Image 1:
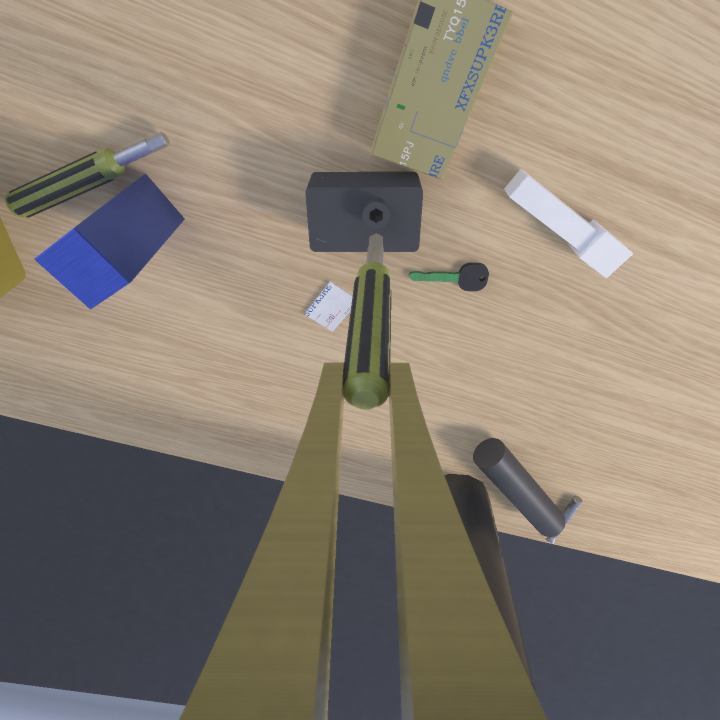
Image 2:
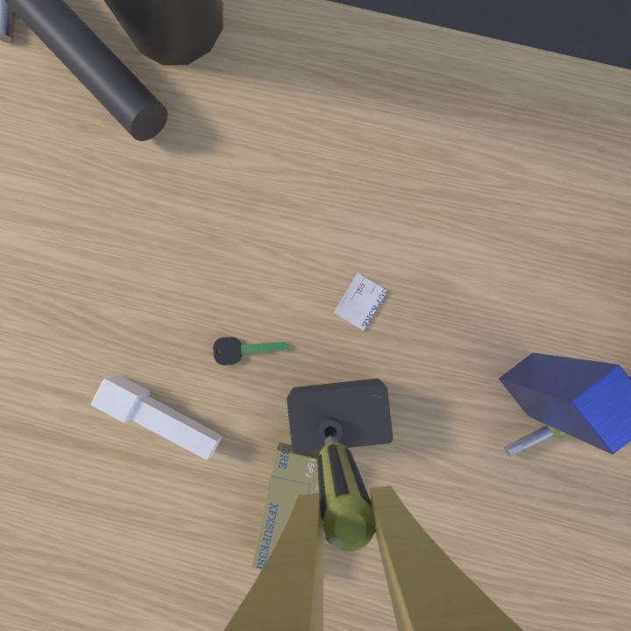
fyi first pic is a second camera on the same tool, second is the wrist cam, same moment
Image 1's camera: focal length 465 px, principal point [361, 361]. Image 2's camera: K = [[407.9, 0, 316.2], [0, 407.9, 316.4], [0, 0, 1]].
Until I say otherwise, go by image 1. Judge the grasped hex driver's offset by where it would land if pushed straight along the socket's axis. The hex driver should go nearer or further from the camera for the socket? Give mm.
Nearer, 1.8 mm.
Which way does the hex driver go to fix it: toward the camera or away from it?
Toward the camera, 1.8 mm.
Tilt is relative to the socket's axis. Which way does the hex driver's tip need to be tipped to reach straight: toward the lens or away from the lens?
Away from the lens, by 4°.
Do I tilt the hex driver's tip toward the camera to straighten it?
No.
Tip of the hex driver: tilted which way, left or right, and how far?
3° to the right
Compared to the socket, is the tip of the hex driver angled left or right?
Right.
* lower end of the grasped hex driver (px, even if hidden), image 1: [376, 239]
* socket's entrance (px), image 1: [376, 215]
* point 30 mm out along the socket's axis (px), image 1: [376, 238]
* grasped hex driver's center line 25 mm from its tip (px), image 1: [374, 266]
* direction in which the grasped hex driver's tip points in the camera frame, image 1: [0.06, -0.66, 0.75]
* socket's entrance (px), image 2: [330, 432]
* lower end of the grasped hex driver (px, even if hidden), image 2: [331, 442]
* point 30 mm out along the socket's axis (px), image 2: [331, 447]
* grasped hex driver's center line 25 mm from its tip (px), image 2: [333, 454]
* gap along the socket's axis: 27.5 mm
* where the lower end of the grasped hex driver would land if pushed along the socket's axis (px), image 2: [330, 429]
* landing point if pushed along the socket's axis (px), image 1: [375, 219]
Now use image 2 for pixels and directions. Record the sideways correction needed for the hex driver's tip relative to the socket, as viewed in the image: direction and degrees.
Right, 2°
